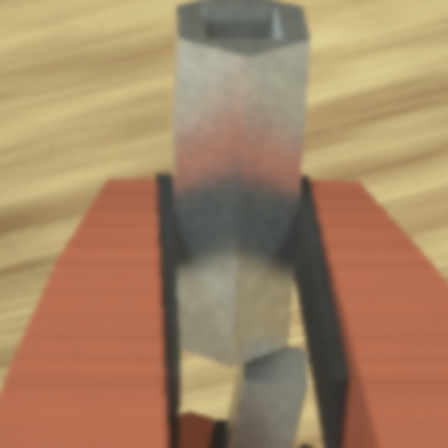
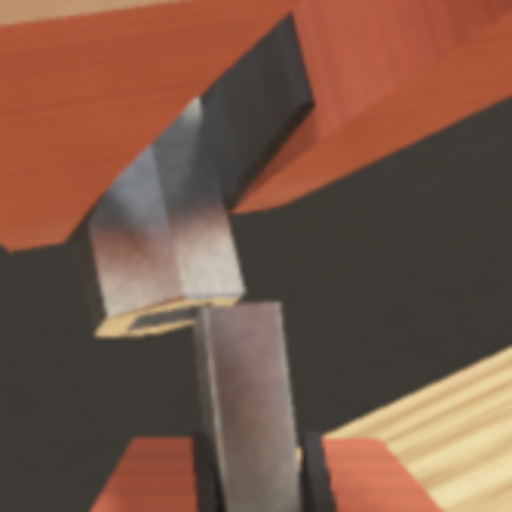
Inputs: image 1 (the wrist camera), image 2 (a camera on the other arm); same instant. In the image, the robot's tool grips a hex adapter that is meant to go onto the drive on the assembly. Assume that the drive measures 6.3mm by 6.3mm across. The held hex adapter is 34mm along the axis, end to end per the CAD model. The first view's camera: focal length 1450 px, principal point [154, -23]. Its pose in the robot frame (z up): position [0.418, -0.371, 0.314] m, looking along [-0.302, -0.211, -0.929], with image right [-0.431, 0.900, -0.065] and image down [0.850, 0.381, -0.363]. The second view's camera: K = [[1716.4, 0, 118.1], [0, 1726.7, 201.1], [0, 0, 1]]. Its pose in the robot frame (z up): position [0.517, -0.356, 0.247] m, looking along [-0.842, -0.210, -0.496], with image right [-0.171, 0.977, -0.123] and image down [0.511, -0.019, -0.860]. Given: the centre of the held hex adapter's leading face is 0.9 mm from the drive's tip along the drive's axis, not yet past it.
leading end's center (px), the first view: [226, 325]
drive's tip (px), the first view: [274, 363]
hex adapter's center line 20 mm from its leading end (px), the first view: [235, 152]
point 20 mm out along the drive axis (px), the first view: [313, 189]
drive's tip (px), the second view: [235, 313]
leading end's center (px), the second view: [169, 317]
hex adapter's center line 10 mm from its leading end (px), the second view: [143, 203]
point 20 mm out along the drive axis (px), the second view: [210, 84]
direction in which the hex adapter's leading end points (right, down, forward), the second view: [0.21, 0.95, -0.24]
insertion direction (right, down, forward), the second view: [0.09, 0.95, -0.29]
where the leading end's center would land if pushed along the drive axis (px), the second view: [170, 327]
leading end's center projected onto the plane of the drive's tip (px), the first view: [225, 332]

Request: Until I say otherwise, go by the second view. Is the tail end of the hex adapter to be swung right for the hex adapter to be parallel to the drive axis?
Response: yes

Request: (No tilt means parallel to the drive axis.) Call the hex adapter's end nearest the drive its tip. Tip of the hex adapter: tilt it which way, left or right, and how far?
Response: 7° to the left

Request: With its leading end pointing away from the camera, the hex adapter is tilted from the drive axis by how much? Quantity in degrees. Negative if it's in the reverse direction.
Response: 3

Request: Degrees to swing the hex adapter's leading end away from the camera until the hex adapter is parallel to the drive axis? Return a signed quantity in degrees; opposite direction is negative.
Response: -3

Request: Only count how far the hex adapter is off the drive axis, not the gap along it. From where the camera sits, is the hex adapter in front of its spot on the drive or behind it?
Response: behind

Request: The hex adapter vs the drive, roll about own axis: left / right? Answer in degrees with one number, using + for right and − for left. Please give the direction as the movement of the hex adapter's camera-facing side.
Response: 4

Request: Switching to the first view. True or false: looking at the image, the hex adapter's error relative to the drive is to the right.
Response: False

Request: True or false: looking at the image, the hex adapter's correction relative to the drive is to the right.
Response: True
